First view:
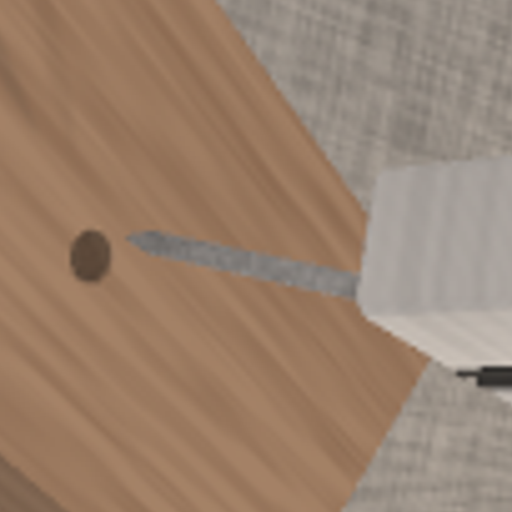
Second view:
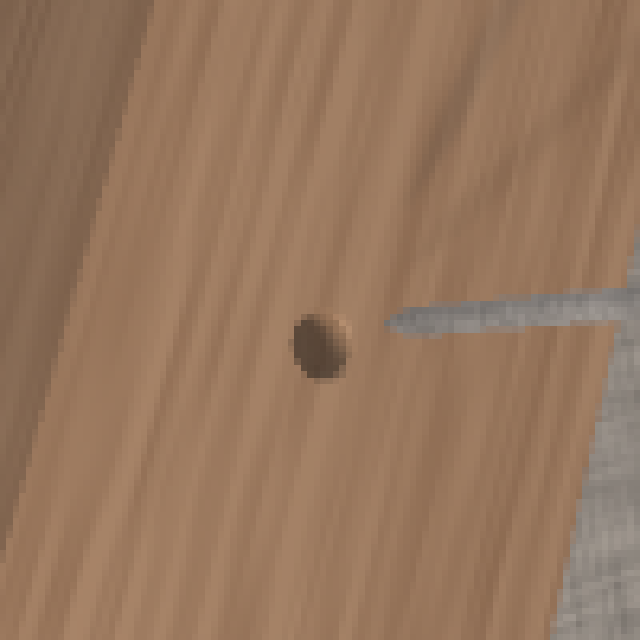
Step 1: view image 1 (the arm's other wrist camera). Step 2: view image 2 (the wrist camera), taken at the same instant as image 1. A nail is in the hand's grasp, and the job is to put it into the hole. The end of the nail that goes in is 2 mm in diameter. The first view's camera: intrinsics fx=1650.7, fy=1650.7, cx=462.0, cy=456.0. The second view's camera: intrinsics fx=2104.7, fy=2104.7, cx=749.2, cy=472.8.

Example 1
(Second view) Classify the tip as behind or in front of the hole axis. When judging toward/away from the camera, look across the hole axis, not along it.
behind

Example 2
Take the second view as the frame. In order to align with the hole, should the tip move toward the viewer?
yes
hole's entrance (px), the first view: (92, 255)
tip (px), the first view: (126, 237)
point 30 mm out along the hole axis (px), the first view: (349, 312)
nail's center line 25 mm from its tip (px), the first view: (349, 285)
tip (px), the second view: (384, 324)
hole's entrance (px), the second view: (323, 345)
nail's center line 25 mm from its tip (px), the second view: (626, 303)
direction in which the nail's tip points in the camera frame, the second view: [-0.71, 0.00, 0.70]
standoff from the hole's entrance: 4.6 mm
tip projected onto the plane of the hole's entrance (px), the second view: (346, 328)
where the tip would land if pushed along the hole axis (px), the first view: (90, 229)
